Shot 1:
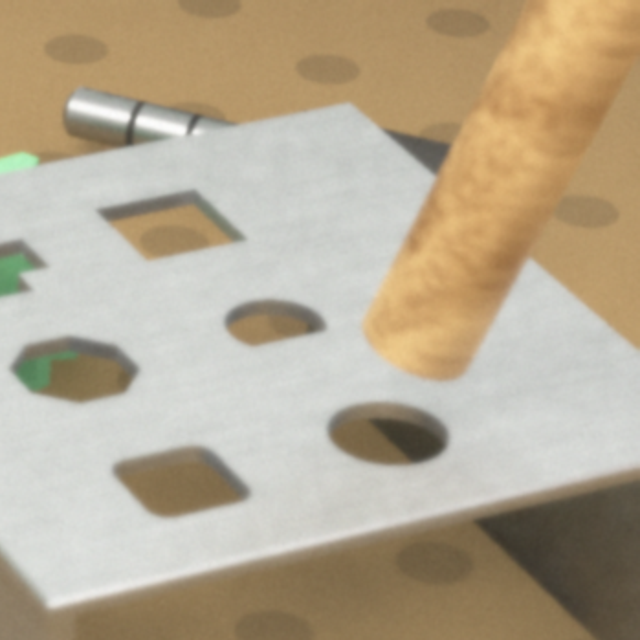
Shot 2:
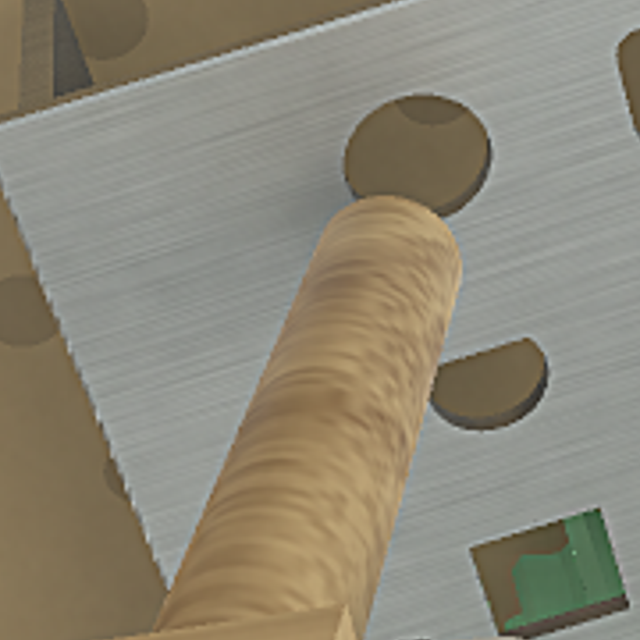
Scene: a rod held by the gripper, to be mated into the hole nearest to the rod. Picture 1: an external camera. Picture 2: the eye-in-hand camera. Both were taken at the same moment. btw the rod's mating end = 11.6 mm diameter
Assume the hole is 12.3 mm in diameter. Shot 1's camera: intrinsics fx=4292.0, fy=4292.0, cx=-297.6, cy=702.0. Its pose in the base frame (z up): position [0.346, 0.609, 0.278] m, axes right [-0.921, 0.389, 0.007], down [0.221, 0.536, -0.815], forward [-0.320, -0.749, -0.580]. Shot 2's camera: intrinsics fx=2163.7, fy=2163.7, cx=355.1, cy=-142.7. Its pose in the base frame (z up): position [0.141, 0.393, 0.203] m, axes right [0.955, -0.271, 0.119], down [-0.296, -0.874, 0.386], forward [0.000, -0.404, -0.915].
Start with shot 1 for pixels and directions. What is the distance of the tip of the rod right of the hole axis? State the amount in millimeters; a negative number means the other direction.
2
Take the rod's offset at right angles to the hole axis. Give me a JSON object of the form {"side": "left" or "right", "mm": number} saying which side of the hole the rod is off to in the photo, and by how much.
{"side": "right", "mm": 2}
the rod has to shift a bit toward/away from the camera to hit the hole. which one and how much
toward, 6 mm
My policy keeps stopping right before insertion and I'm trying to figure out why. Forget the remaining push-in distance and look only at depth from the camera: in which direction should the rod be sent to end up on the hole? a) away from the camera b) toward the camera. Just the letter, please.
b
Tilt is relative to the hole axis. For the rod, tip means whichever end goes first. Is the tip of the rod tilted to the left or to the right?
The tip is tilted to the left.
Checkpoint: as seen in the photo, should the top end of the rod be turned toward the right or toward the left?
left
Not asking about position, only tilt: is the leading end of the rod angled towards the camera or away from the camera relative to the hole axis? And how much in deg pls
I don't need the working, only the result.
2° away
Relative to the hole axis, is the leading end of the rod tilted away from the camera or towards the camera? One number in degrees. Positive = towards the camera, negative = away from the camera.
-2
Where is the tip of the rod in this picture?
(415, 343)
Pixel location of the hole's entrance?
(388, 433)
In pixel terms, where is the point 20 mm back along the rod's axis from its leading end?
(499, 185)
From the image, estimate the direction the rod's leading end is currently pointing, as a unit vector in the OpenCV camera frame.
[-0.30, 0.72, 0.63]
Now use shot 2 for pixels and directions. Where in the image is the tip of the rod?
(389, 263)
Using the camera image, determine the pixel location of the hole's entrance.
(417, 160)
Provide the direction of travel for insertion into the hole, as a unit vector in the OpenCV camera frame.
[-0.12, -0.39, 0.91]
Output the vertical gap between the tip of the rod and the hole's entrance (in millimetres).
7
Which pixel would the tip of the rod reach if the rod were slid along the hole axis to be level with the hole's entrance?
(377, 213)
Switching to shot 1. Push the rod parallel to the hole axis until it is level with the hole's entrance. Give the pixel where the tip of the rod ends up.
(408, 406)
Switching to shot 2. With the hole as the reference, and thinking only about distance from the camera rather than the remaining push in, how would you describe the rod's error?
Further from the camera than the target
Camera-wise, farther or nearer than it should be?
Farther
